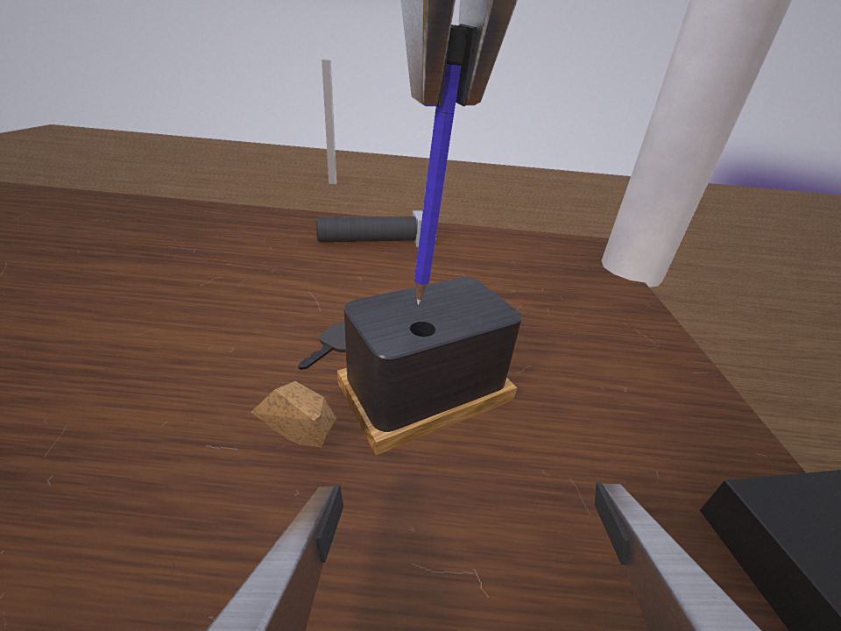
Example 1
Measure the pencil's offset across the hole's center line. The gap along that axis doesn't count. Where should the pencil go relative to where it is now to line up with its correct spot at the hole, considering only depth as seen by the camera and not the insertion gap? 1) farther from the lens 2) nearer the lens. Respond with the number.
2
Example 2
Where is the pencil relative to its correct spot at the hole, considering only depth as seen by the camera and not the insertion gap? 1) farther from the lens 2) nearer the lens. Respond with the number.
1
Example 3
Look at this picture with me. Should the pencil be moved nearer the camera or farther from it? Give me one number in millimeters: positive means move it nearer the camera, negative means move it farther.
+4.5 mm
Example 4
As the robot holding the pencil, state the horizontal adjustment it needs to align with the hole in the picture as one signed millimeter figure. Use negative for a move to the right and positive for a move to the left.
-3.2 mm
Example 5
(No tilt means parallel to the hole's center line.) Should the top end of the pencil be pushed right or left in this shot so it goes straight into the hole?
Left.
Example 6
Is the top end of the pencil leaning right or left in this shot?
Right.
